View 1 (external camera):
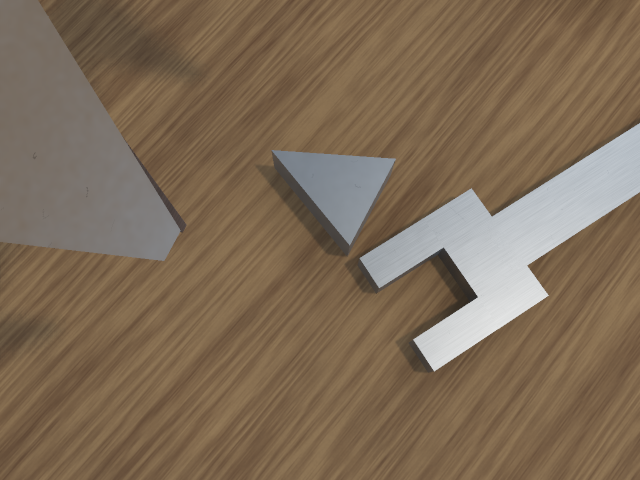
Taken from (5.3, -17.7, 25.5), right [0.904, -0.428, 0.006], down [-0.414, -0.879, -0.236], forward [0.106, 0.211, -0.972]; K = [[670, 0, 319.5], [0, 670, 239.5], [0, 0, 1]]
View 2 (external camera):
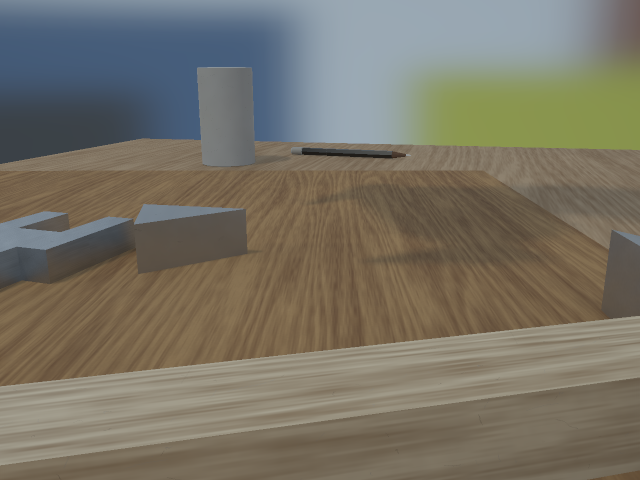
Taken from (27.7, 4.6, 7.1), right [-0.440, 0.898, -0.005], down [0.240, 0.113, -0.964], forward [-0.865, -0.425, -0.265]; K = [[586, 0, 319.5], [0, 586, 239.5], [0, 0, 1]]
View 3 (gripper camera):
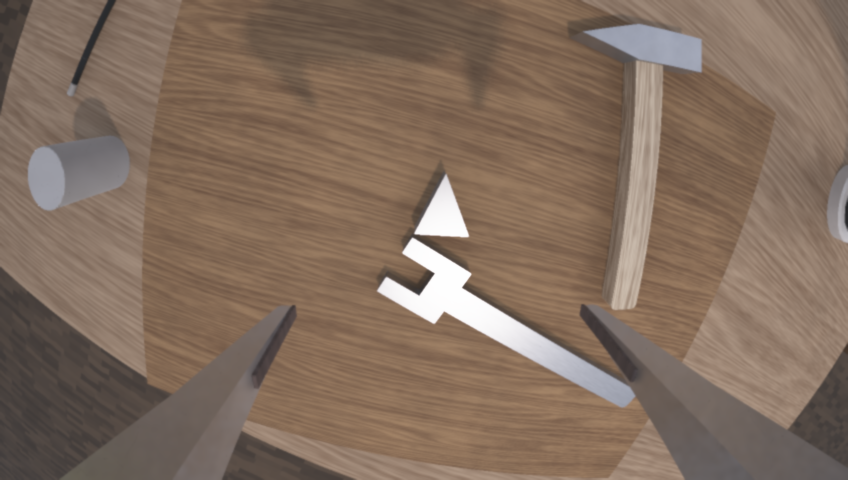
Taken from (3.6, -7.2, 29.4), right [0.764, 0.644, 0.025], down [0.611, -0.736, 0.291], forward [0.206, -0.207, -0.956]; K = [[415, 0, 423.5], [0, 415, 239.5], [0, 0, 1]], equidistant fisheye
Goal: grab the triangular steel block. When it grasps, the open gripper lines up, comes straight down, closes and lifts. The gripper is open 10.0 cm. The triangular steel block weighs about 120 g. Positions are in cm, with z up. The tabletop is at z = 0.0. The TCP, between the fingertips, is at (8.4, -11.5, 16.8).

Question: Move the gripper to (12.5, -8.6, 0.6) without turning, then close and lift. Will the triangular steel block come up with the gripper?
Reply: No.

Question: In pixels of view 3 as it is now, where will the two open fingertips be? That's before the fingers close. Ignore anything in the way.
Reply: (426, 212) and (560, 214)

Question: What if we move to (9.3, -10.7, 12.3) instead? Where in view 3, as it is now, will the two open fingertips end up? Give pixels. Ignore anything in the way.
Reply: (347, 264) and (567, 264)

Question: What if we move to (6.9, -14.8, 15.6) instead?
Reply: (231, 328) and (482, 334)

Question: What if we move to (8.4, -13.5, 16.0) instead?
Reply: (273, 335) and (534, 337)

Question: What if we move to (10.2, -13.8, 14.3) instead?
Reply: (317, 345) and (548, 344)
